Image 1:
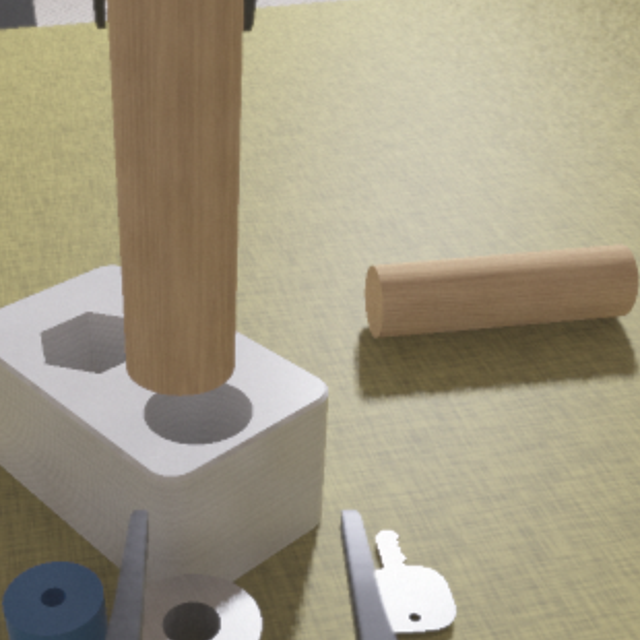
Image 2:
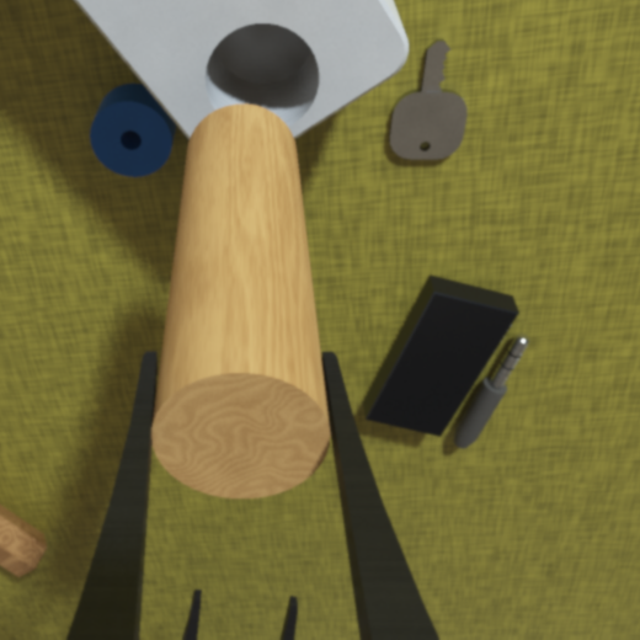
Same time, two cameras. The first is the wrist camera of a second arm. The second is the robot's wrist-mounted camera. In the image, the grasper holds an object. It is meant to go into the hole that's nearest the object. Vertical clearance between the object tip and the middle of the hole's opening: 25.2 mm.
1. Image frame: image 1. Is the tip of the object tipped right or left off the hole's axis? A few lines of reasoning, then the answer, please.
Tip at (180,365)
50 mm back along its center line: (178,198)
If it were straight, that would be at (171,200)
The difference has a component of 6.4 px right
At about 3.95 px/mm, that's 6.4 / 3.95 = 1.6 mm
Its tail end leans asin(1.6 / 50) = 2° that way, so its tip points left
Answer: Left

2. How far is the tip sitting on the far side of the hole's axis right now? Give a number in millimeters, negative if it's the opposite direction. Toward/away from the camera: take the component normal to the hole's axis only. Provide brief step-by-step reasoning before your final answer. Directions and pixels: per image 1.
Image 1: tip at (180,365), hole at (198,410)
Image 2: tip at (241,155), hole at (261,80)
Let g be the gap along the axis, d the offset away from image 1's camera, and s the offset to the right in image 1
s ≈ -4.6 mm
In image 1 it looks 13.1 mm out along the axis: 0.81 g + 0.59 d + 0.01 s = 13.1
In image 2 it looks 20.6 mm out along the axis: 0.38 g - 0.93 d + 0.02 s = 20.6
Solving: g = 25.0 mm, d = -12.0 mm
Answer: -12.0

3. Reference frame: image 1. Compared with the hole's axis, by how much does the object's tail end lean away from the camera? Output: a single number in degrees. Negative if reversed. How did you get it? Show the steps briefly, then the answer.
If it were straight, the object would be seen about 56° from end-on
It's seen about 57° from end-on
Its tail end leans 57 - 56 = 1° away from the camera, so its tip points towards the camera
Answer: +1
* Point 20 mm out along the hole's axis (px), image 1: (196,356)
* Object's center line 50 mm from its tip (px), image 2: (241,251)
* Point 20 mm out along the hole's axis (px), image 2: (260,108)
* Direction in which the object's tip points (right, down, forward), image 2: [0.03, -0.60, 0.80]
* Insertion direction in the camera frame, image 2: [0.07, -0.61, 0.79]
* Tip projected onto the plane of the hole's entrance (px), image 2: (244,117)
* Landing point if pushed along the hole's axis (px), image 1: (184,435)
